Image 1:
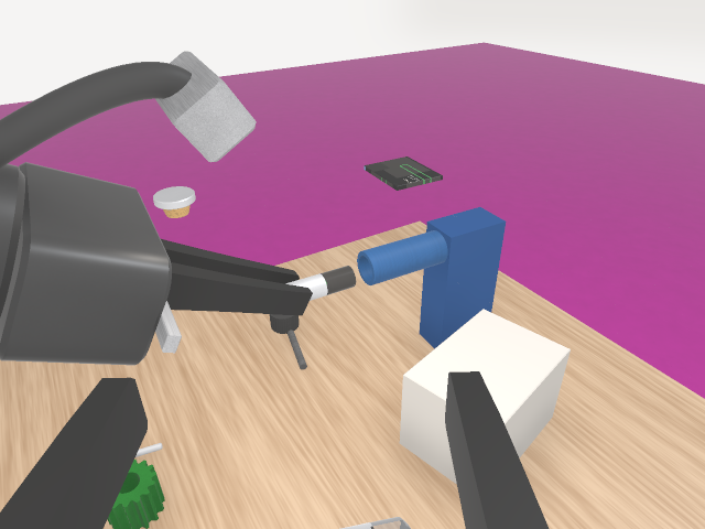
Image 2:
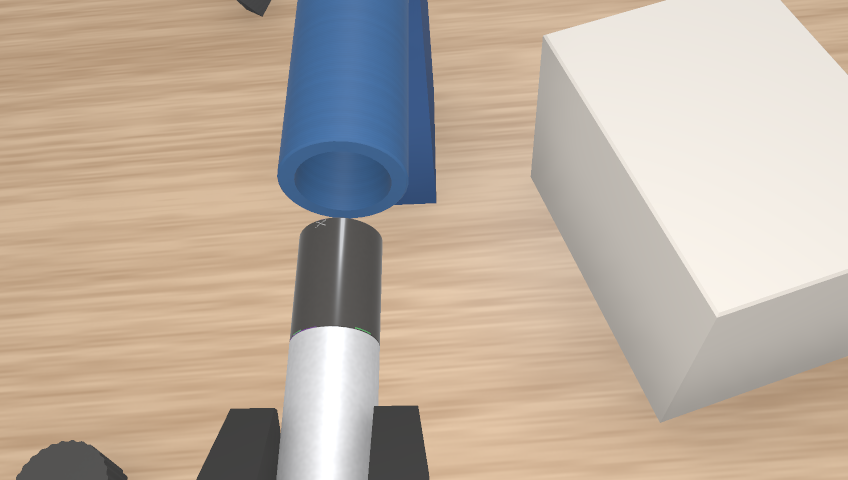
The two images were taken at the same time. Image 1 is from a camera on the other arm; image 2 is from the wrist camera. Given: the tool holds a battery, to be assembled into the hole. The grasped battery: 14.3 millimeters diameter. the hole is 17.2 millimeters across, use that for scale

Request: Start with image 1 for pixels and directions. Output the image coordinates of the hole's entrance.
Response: (365, 268)
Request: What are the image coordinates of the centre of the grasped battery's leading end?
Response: (351, 276)
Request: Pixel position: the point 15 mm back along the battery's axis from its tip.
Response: (330, 282)
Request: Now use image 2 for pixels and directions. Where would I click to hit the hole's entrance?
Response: (343, 182)
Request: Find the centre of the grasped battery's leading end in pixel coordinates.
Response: (341, 239)
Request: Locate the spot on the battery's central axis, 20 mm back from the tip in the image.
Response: (334, 344)
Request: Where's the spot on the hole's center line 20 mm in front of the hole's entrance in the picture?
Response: (337, 280)
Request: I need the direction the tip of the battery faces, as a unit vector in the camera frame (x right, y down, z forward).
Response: [0.00, -0.84, 0.55]
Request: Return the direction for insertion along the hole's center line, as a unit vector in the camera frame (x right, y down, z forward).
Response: [-0.01, -0.84, 0.55]
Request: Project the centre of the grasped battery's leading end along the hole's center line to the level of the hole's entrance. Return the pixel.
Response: (344, 190)
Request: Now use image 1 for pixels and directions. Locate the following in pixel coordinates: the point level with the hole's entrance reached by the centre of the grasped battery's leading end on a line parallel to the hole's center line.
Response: (365, 271)
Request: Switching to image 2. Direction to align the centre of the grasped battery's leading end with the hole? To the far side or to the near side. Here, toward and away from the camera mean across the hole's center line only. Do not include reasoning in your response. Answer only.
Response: near side
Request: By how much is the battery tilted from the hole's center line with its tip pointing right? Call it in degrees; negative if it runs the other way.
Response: 0
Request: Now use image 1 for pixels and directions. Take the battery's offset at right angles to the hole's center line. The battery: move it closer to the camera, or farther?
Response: Closer
